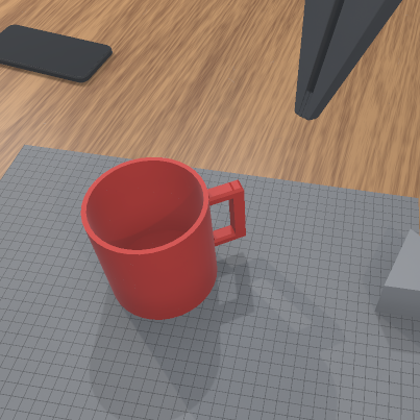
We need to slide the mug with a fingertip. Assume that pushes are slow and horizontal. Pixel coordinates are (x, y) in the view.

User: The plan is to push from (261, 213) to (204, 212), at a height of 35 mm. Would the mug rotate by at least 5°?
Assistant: Yes
